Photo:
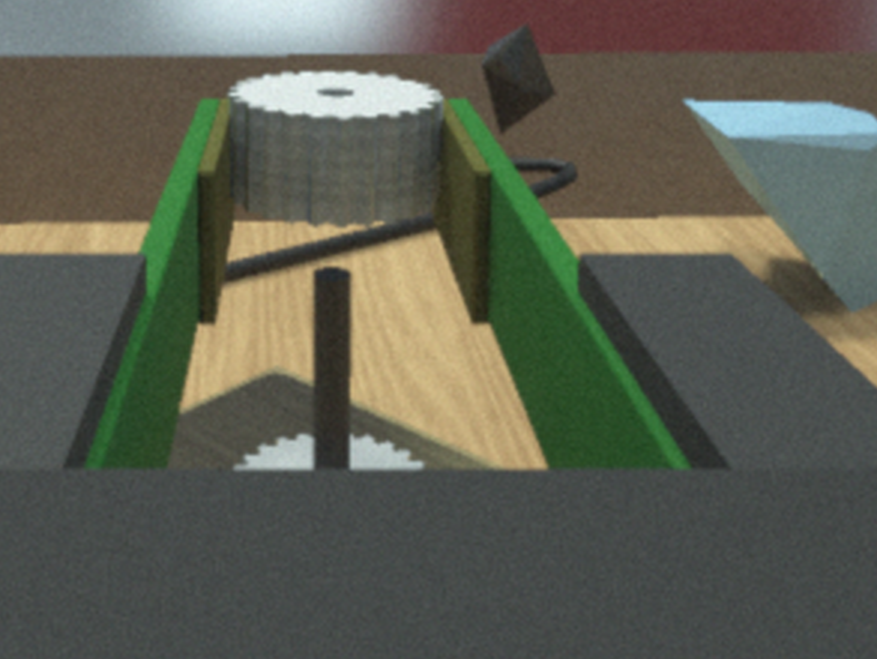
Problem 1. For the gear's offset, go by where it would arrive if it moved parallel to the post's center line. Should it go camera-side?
Yes.
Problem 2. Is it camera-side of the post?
No.
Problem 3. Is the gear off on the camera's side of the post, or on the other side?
the other side
